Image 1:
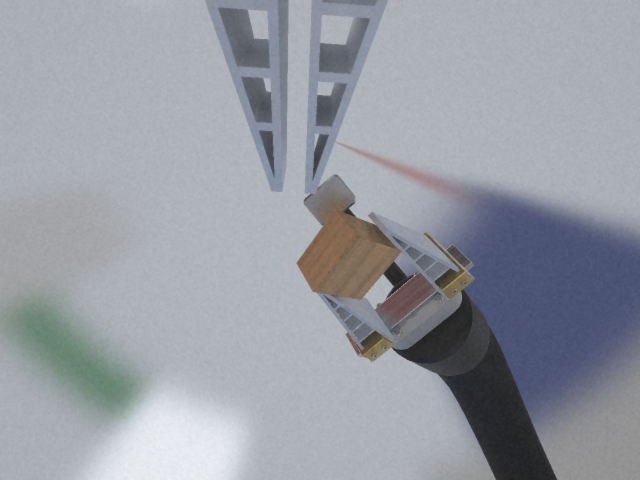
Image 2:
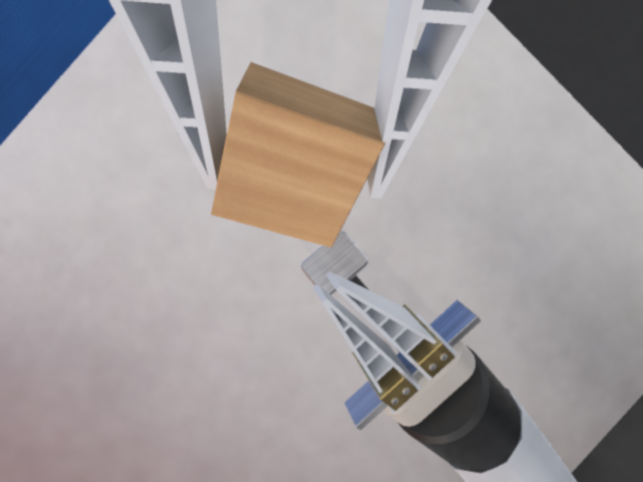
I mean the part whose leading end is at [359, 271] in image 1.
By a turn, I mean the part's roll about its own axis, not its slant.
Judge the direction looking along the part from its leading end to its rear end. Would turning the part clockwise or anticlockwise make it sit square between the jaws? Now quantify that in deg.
clockwise, 16.3°
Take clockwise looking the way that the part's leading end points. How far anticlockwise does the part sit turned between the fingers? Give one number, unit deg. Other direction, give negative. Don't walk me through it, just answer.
-16.3
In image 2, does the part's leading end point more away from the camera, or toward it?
away
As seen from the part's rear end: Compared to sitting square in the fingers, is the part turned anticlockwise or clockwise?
clockwise
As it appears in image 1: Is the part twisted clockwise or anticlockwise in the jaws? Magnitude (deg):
anticlockwise, 16.3°
